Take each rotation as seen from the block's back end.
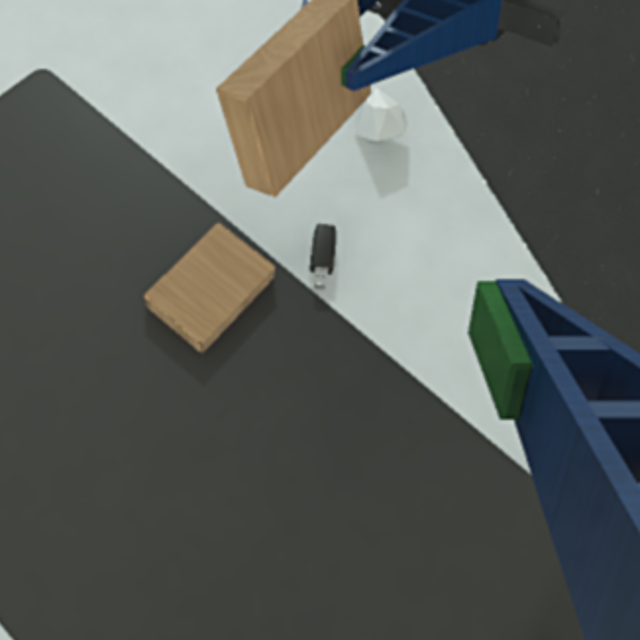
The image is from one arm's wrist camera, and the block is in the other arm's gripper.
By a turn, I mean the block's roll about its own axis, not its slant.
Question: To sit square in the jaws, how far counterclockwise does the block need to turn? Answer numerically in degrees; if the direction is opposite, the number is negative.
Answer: 10
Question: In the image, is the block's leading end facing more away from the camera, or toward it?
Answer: Toward
